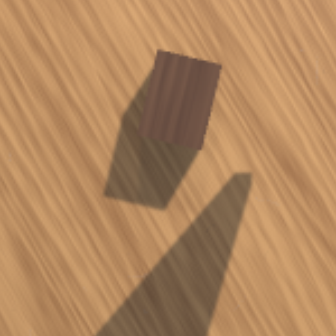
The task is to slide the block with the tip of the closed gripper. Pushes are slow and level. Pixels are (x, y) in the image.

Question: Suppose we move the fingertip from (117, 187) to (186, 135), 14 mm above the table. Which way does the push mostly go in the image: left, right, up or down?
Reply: right

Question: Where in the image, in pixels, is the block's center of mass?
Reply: (180, 101)

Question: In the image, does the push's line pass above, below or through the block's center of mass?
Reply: Below it

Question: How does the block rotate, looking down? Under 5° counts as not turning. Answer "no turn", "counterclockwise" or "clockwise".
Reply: counterclockwise
